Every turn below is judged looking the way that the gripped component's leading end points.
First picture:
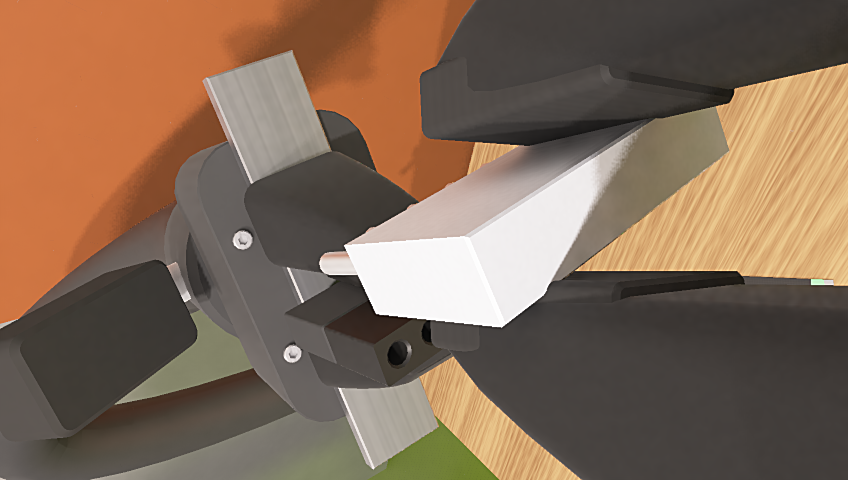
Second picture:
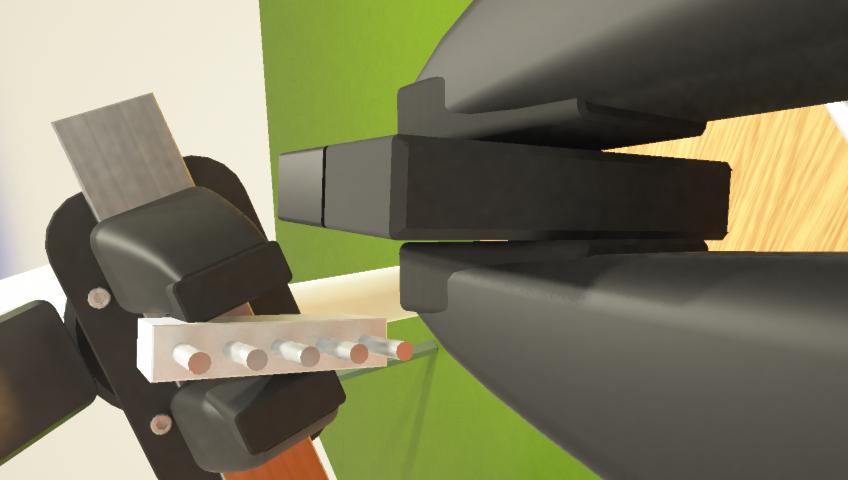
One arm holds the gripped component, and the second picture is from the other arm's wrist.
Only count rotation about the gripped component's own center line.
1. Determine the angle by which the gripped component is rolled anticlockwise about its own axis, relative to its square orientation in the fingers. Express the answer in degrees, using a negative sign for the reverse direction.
+25.1
